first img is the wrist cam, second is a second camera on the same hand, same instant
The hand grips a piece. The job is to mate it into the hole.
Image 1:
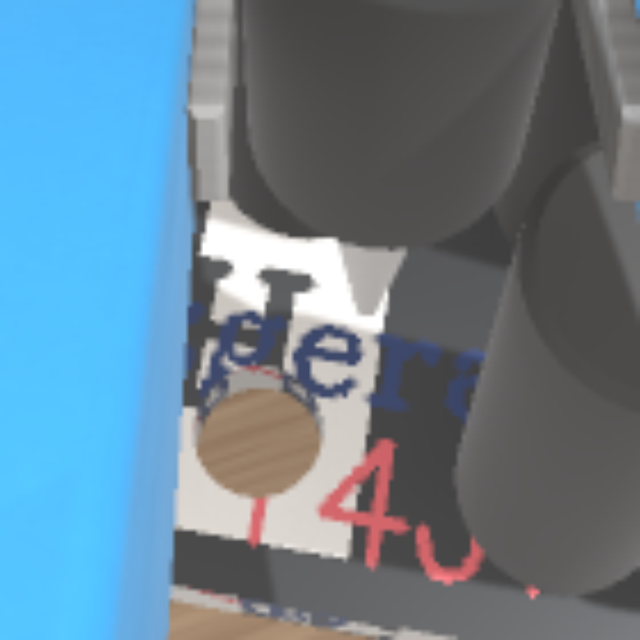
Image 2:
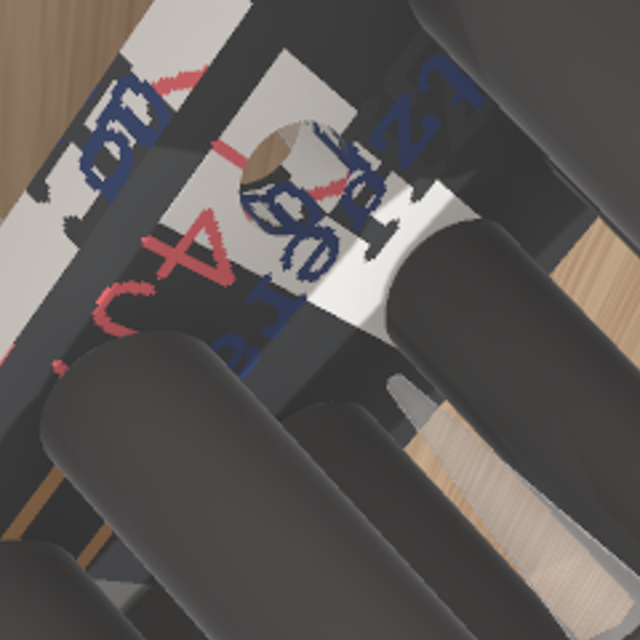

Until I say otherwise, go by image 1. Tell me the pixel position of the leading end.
(366, 304)

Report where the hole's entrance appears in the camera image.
(258, 430)

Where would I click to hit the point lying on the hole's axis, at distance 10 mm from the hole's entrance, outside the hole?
(255, 399)

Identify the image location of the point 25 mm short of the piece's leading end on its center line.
(378, 192)

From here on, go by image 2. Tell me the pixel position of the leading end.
(394, 382)

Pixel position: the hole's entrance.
(296, 180)

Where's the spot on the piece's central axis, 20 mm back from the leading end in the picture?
(526, 524)

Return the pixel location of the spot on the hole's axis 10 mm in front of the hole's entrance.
(366, 255)

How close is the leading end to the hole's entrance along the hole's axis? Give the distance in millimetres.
14.9 mm

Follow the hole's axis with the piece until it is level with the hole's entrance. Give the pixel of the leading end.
(299, 279)

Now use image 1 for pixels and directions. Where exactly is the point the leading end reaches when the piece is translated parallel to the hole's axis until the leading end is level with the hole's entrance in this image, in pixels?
(361, 357)

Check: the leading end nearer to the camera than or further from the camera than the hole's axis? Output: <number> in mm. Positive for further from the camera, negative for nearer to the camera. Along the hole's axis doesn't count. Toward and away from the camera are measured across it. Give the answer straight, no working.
6.7

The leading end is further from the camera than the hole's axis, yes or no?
Yes

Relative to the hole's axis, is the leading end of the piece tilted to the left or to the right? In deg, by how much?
0°

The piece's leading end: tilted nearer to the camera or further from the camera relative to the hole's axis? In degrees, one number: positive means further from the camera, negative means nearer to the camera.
0

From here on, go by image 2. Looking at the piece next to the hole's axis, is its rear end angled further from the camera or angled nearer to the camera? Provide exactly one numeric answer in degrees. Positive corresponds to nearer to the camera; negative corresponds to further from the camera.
0
